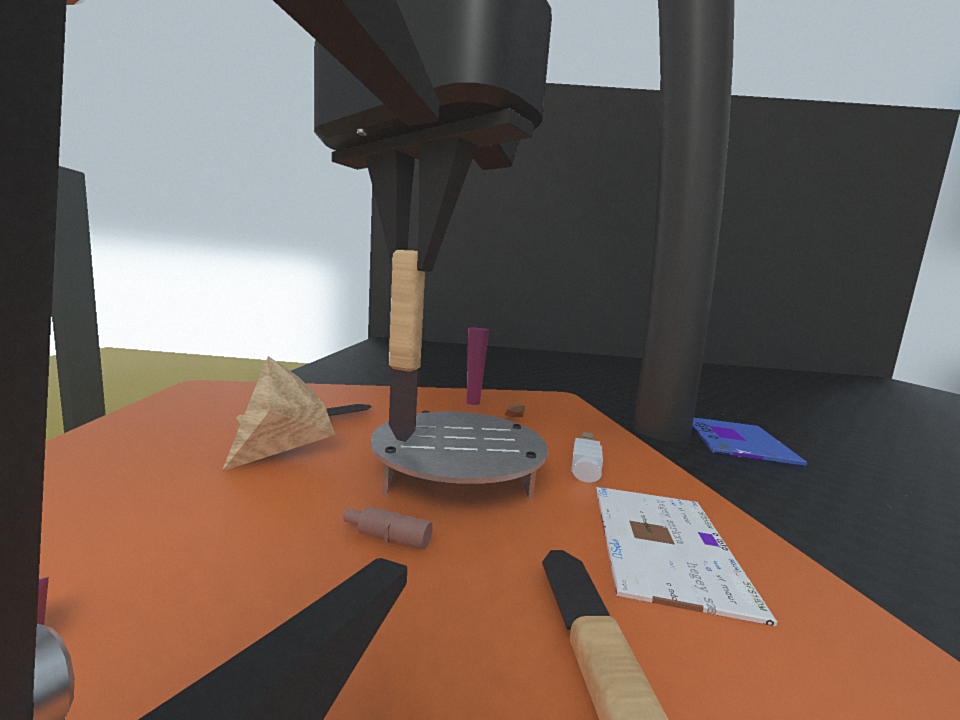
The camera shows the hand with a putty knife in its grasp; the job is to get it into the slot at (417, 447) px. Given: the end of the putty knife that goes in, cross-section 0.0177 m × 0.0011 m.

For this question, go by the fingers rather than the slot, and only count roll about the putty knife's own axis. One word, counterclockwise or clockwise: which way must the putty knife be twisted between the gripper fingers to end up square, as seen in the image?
clockwise

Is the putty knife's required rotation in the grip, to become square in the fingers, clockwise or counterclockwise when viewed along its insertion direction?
Clockwise

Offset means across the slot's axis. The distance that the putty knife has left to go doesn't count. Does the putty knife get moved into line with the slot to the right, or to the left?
right

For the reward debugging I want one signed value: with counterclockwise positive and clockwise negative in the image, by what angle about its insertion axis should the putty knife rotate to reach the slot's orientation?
28°

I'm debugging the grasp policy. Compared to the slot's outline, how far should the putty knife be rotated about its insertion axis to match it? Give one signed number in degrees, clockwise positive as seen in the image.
-28°

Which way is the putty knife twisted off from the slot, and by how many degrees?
Clockwise, 28°
